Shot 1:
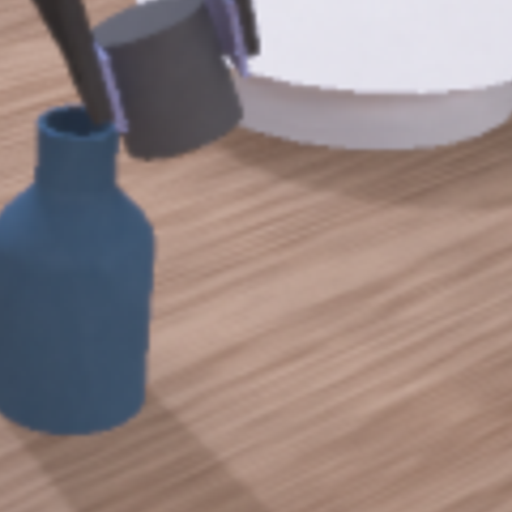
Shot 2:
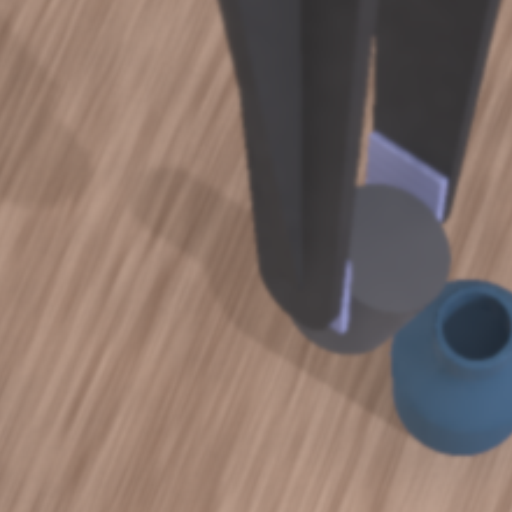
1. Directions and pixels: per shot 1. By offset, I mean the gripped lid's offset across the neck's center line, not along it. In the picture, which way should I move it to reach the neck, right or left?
left
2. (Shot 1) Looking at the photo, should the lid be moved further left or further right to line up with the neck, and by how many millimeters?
Further left, 17 mm
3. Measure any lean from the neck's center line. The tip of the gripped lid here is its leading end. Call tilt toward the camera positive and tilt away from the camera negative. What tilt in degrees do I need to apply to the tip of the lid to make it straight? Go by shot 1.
-5°
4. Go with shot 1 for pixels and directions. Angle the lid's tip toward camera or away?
away
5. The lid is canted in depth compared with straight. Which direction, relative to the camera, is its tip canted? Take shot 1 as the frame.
Toward the camera
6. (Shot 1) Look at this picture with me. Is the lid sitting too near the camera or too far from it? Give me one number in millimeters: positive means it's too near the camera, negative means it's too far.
+12 mm
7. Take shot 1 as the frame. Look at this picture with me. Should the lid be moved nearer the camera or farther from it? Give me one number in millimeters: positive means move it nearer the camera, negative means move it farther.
-12 mm
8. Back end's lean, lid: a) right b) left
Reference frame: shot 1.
b
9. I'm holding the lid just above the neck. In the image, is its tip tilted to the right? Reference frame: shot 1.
Yes
